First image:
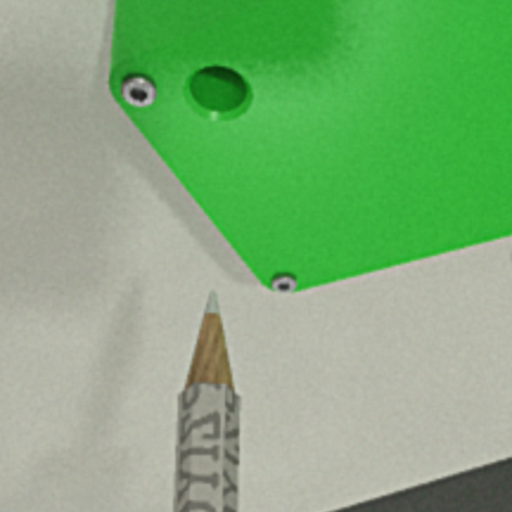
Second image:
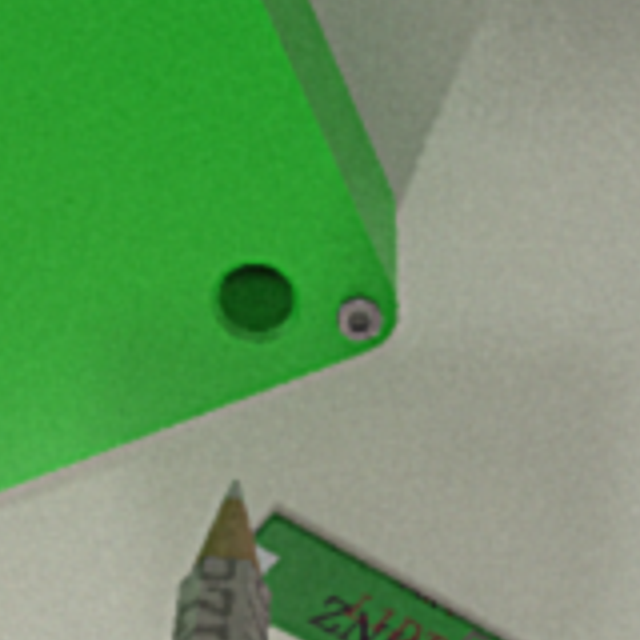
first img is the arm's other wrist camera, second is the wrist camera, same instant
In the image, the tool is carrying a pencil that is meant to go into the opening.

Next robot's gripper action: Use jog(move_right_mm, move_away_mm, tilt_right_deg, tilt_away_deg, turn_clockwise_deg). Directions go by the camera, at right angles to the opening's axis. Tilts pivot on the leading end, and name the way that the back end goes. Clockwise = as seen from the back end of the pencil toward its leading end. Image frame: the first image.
jog(0.0, -0.1, 0, 0, 0)

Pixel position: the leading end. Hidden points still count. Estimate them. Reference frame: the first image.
(213, 292)

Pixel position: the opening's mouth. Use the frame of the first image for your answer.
(218, 94)

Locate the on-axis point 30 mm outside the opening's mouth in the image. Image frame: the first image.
(214, 242)

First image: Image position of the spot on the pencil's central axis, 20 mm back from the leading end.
(209, 407)

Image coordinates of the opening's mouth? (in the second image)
(256, 302)

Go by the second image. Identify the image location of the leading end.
(236, 483)

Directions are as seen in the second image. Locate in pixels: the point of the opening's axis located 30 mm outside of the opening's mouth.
(241, 435)

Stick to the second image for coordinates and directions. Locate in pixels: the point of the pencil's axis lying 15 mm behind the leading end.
(227, 569)

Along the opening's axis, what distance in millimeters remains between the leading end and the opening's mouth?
39 mm

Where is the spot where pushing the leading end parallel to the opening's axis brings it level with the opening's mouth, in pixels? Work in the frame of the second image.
(255, 301)

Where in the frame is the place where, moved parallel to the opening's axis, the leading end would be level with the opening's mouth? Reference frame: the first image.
(218, 94)
